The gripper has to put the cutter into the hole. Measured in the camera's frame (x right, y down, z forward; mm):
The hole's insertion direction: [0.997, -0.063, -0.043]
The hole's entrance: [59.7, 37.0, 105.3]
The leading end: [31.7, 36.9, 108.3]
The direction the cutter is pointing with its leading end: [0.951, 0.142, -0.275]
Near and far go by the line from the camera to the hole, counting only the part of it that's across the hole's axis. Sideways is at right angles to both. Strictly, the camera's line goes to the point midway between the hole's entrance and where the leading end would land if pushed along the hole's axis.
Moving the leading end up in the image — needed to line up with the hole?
No

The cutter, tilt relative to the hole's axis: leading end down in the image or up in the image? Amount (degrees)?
Down, 16°

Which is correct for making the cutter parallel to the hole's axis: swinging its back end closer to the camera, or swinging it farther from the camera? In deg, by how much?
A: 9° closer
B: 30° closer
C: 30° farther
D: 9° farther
A

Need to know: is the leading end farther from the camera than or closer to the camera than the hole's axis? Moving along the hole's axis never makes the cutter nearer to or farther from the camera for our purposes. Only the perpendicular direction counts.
Farther
